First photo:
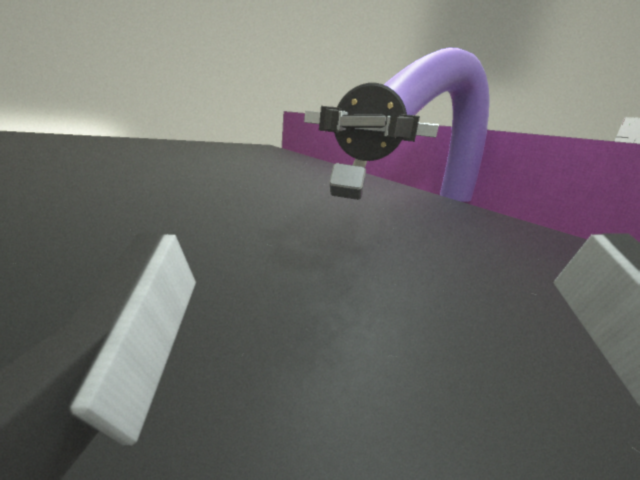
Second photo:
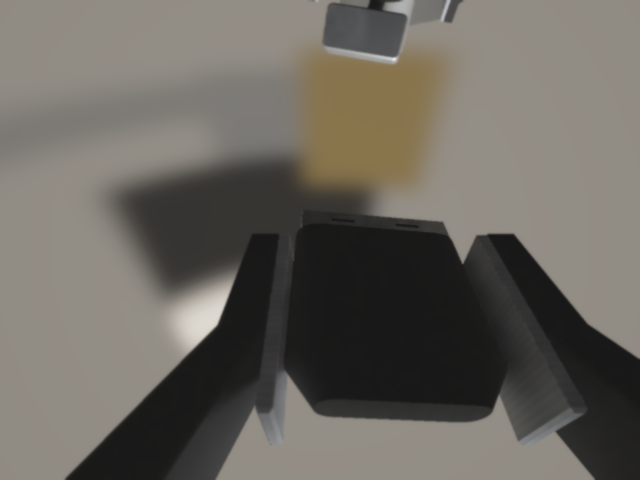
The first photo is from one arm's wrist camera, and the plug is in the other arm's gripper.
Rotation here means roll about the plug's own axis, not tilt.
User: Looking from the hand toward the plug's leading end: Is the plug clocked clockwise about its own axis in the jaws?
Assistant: yes
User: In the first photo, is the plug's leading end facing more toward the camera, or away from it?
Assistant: toward
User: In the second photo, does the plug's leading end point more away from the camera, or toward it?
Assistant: away
